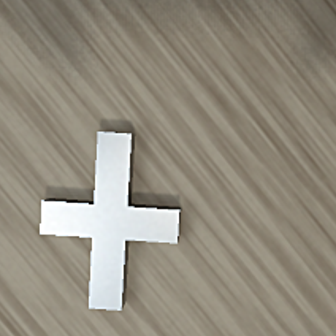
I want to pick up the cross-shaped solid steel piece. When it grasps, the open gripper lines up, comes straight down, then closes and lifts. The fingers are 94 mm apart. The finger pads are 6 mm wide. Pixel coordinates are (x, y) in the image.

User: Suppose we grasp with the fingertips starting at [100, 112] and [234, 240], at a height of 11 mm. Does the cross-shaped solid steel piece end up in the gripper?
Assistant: No.
